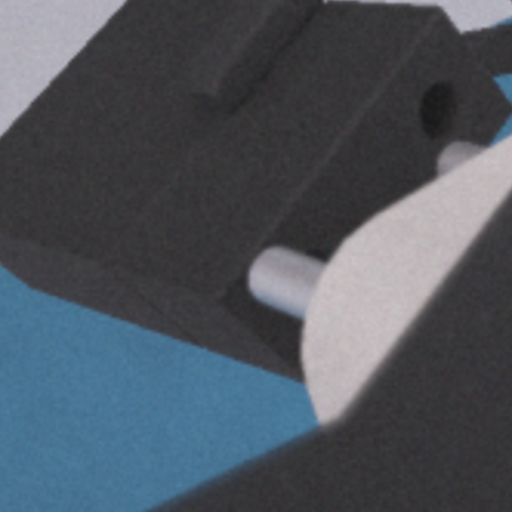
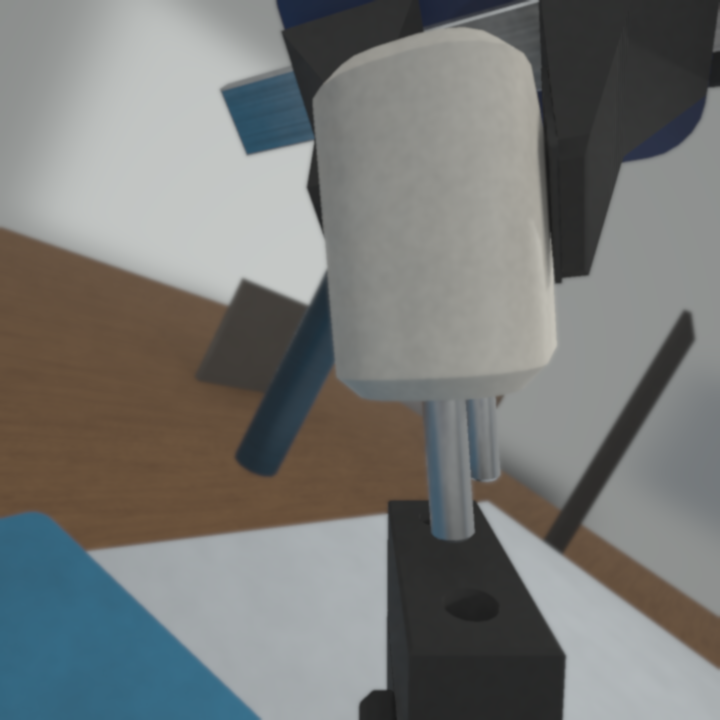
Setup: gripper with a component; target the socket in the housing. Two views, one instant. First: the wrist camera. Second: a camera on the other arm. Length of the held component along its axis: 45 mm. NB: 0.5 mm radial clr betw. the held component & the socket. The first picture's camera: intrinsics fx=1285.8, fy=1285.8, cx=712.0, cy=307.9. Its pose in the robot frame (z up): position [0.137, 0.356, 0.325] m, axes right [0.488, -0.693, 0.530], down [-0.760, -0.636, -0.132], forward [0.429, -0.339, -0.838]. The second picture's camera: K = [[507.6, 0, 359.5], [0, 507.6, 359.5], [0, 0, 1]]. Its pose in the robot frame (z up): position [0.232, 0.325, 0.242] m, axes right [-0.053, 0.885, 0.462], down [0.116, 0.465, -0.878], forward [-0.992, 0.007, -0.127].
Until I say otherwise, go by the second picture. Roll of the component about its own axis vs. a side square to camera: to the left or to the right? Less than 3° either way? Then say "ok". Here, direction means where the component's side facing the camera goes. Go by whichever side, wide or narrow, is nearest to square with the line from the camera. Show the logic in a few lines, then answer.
Across its leading end, its midline runs from (453, 501) to (488, 503)
Square to the camera, that would run from (453, 503) to (488, 502)
So it's rolled about 12° to the left
Answer: left
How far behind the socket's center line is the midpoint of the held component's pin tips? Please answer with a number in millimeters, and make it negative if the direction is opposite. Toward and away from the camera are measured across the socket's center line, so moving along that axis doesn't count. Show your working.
The second picture: leading end at (470, 502), socket at (452, 553)
The first picture: leading end at (367, 216), socket at (382, 194)
Let g be the gap along the axis, d the offset away from the second picture's camera, and s the offset to the right in the second picture
s ≈ 2.0 mm
In the second picture it looks 5.9 mm out along the axis: 0.89 g + 0.46 d - 0.01 s = 5.9
In the first picture it looks -0.8 mm out along the axis: 0.63 g - 0.53 d - 0.56 s = -0.8
Solving: g = 4.3 mm, d = 4.5 mm
Answer: 4.5
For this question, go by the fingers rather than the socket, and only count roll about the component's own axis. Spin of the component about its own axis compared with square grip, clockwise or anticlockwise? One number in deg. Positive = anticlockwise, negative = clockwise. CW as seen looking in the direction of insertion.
-3
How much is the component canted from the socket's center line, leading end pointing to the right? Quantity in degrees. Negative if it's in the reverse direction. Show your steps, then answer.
Leading end at (470, 502)
30 mm back along its center line: (453, 249)
If it were straight, that would be at (477, 246)
The difference has a component of 24.1 px to the left
At about 8.97 px/mm, that's 24.1 / 8.97 = 2.7 mm
Its tail end leans asin(2.7 / 30) = 5° that way, so its leading end points to the right
Answer: 5
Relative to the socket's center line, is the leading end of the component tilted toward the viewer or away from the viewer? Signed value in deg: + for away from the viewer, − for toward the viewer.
-2
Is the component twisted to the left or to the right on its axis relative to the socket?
left
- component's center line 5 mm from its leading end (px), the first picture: (409, 230)
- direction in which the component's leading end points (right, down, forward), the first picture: [-0.80, -0.26, 0.54]
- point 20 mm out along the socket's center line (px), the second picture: (456, 377)
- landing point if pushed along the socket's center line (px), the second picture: (470, 537)
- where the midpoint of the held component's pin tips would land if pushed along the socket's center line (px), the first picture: (333, 209)
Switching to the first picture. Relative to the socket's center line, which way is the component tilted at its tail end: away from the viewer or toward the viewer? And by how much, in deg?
away, 3°
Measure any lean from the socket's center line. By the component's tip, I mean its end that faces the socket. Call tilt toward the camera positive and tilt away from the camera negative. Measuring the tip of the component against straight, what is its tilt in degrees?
+3°
